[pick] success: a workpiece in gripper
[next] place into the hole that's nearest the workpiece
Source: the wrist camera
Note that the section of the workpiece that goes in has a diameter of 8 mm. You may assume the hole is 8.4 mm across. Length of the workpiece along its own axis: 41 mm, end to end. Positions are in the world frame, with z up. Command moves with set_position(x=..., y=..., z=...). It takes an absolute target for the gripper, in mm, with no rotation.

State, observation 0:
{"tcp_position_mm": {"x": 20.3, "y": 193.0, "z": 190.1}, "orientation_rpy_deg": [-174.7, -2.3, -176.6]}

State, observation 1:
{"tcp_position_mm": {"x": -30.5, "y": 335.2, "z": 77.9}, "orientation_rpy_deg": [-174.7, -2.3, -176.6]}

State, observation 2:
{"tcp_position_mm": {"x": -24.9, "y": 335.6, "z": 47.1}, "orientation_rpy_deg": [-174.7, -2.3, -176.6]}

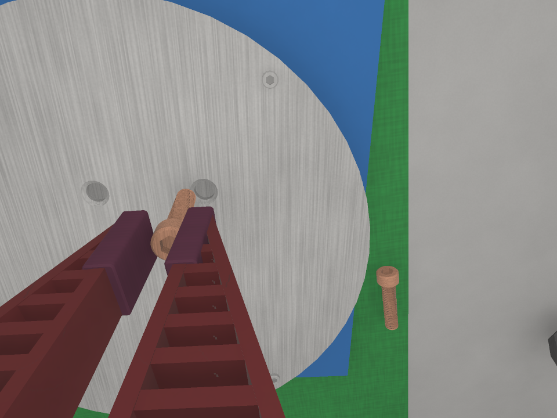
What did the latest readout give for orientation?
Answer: [-174.7, -2.3, -176.6]
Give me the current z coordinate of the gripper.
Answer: 47.1 mm
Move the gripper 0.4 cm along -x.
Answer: set_position(x=-28.9, y=335.6, z=47.1)
